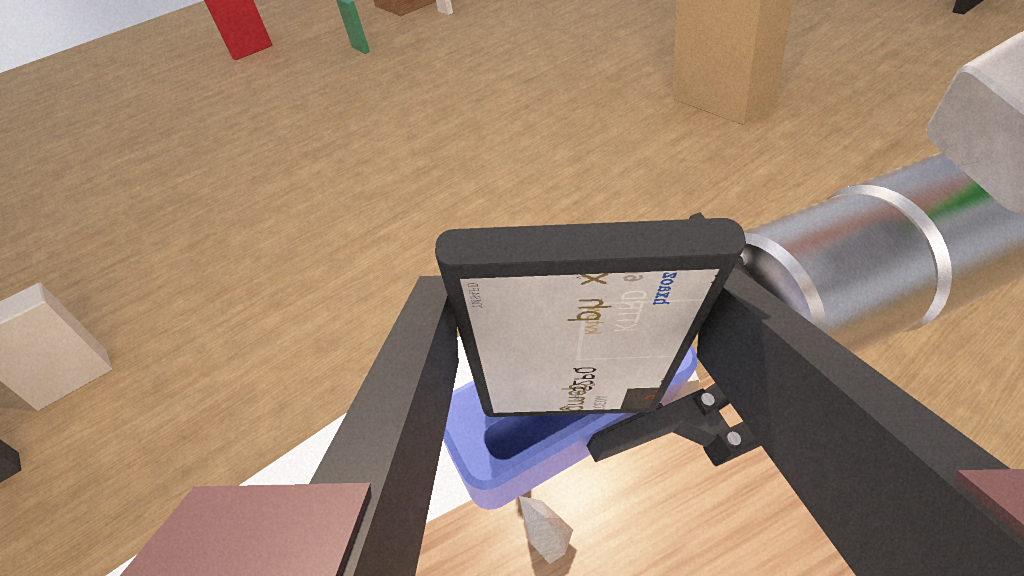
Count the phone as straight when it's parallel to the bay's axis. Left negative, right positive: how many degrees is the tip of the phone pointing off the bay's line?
2°

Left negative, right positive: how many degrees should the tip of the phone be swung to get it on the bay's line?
-2°

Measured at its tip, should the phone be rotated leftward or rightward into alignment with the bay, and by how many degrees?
Leftward, 2°

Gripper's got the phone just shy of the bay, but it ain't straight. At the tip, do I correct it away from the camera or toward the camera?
Toward

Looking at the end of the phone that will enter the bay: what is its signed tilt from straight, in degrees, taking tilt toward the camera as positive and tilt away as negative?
-2°

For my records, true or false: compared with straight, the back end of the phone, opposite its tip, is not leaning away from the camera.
True

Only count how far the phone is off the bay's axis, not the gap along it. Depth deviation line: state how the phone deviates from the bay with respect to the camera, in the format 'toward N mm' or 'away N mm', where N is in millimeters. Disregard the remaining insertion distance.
toward 1 mm

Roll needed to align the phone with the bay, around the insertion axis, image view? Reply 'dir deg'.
ccw 28

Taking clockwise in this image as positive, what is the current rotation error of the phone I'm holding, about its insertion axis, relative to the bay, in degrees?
+28°
